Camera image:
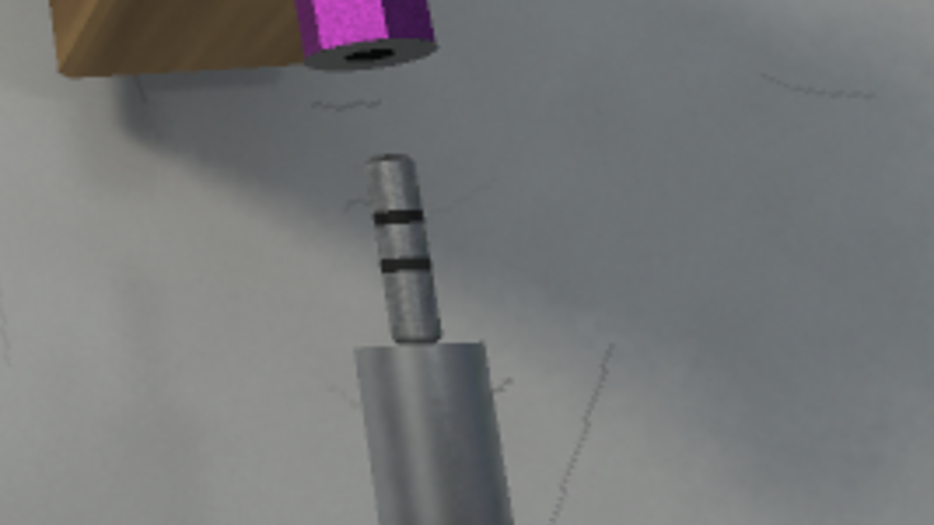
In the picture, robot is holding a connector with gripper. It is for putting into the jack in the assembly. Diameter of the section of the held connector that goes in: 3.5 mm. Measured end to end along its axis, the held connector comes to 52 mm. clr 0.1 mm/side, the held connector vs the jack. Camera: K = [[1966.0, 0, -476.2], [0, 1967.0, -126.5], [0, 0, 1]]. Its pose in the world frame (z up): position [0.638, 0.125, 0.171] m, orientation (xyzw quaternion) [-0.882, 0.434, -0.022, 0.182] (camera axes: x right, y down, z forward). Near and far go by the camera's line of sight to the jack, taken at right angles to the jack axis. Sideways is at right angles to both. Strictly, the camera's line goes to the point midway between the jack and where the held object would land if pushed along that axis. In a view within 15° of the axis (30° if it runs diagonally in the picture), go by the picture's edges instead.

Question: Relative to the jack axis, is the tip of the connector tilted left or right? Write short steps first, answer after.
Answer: Tip at (389, 155)
20 mm back along its center line: (431, 429)
If it were straight, that would be at (439, 428)
The difference has a component of 8.8 px left
At about 14.89 px/mm, that's 8.8 / 14.89 = 0.6 mm
Its rear end leans asin(0.6 / 20) = 2° that way, so its tip points right
=> Right
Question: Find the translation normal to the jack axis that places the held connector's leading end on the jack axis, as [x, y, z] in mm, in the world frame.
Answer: [0.0, 0.0, 0.0]
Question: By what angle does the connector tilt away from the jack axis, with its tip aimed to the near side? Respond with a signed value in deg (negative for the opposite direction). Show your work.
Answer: If it were straight, the connector would be seen about 80° from end-on
It's seen about 85° from end-on
Its rear end leans 85 - 80 = 5° to the far side, so its tip points to the near side
=> +5
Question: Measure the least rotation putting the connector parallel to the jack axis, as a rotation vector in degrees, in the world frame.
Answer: [-3, 4, 0]
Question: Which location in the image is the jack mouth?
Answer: (369, 54)
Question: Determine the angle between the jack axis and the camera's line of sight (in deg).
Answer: 77°
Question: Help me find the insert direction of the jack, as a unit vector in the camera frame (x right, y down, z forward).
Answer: [-0.03, -0.94, 0.35]
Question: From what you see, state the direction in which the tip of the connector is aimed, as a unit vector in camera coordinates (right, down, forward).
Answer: [-0.04, -0.97, 0.26]
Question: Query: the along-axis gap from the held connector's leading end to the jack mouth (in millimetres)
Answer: 7.9 mm
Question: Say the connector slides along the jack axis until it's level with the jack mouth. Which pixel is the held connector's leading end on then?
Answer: (370, 54)
